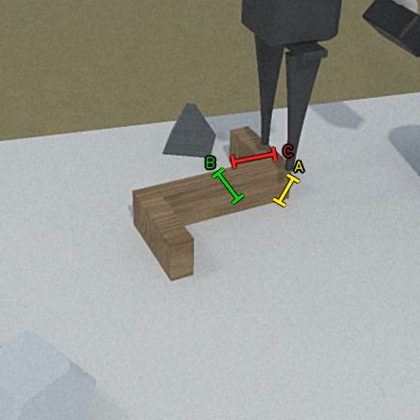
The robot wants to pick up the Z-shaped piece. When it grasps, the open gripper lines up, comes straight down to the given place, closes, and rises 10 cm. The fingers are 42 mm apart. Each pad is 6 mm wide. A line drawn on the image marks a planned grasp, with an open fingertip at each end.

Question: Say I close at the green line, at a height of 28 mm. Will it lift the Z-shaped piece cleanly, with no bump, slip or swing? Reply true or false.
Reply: true
